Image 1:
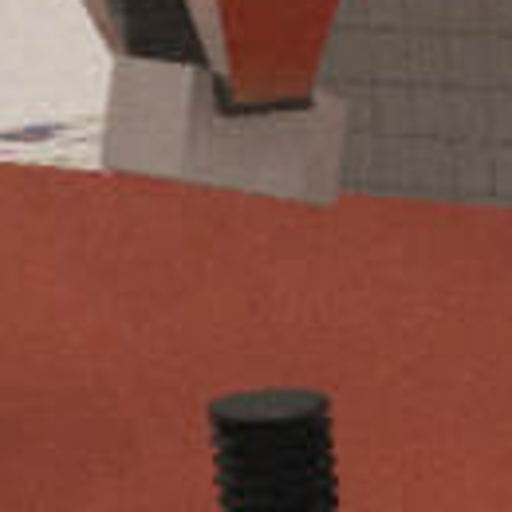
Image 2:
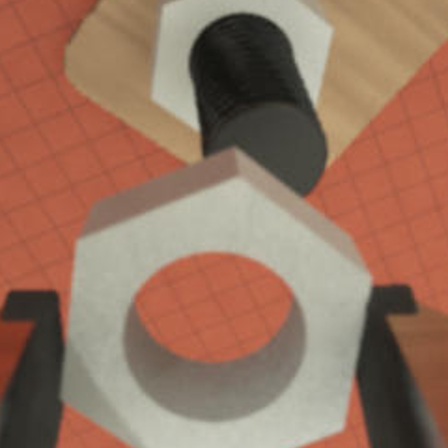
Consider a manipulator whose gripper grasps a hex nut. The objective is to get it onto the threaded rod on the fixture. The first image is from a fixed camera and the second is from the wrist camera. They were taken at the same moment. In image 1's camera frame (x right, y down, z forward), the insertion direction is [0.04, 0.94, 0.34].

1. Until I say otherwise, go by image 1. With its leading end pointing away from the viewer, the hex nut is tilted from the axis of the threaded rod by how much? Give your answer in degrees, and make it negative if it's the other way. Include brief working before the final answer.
If it were straight, the hex nut would be seen about 82° from end-on
It's seen about 90° from end-on
Its rear end leans 90 - 82 = 8° away from the viewer, so its leading end points toward the viewer
Answer: -8
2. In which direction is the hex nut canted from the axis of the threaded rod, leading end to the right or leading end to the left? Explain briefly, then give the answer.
Leading end at [217, 188]
10 mm back along its center line: [226, 123]
If it were straight, that would be at [210, 123]
The difference has a component of 15.6 px to the right
At about 6.56 px/mm, that's 15.6 / 6.56 = 2.4 mm
Its rear end leans asin(2.4 / 10) = 14° that way, so its leading end points to the left
Answer: left
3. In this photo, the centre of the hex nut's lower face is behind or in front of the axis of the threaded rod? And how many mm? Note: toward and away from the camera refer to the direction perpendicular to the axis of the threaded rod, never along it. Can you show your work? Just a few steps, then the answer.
Image 1: leading end at [217, 188], threaded rod at [268, 401]
Image 2: leading end at [213, 288], threaded rod at [267, 161]
Let g be the gap along the axis, d the offset away from image 1's camera, and s the offset to the right in image 1
s ≈ -4.7 mm
In image 1 it looks 33.2 mm out along the axis: 0.98 g + 0.22 d = 33.2
In image 2 it looks -10.7 mm across the axis (right is positive): -0.83 d + 0.56 s = -10.7
Solving: g = 31.7 mm, d = 9.7 mm
Answer: 9.7 mm behind
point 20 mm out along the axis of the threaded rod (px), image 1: [256, 273]
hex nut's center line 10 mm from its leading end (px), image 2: [214, 316]
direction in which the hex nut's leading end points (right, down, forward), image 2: [-0.08, -0.28, 0.96]
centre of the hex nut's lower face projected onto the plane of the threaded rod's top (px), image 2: [198, 169]
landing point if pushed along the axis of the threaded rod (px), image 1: [237, 390]
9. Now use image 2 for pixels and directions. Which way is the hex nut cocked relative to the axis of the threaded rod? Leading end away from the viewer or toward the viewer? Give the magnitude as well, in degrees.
16° away
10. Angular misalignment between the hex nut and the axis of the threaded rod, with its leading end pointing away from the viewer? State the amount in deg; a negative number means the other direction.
16
